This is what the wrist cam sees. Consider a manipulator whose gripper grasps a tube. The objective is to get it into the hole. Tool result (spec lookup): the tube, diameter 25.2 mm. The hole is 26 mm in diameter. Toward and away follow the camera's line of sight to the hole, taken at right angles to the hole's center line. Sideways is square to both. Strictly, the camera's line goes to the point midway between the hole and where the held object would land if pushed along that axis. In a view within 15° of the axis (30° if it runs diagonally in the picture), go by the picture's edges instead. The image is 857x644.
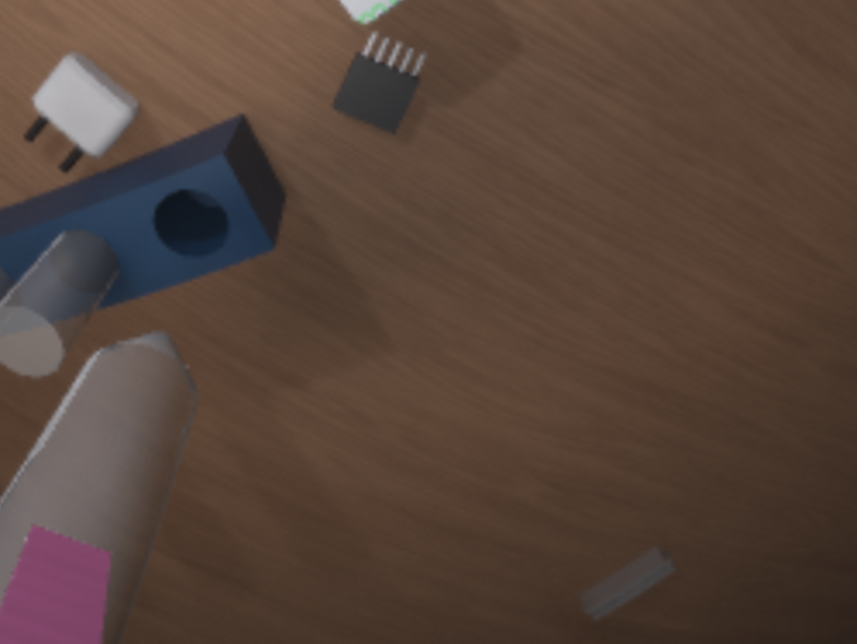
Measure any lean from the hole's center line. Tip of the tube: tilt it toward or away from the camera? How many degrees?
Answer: Toward, 3°
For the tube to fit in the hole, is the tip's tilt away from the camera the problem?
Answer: Yes
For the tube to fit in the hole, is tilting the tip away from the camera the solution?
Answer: No
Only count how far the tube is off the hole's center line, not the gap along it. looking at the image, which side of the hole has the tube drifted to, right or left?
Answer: right
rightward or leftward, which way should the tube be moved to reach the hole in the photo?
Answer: leftward
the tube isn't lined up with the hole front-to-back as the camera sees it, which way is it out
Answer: forward, toward the camera
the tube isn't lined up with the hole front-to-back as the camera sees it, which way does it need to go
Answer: back, away from the camera
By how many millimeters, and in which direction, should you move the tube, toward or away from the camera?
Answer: 7.5 mm away from the camera
